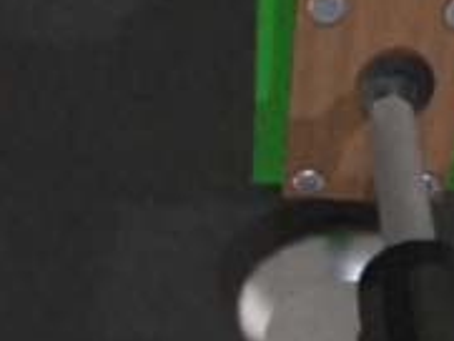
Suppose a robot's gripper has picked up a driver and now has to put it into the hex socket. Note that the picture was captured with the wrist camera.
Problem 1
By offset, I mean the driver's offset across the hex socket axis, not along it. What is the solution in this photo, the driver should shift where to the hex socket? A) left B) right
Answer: B

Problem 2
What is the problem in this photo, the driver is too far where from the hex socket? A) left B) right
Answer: A

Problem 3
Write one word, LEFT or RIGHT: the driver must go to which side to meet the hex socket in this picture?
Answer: RIGHT

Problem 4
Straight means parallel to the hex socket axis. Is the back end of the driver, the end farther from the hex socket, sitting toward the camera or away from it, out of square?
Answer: Toward the camera

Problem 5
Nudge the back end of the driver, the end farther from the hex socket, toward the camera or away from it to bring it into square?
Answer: Away from it
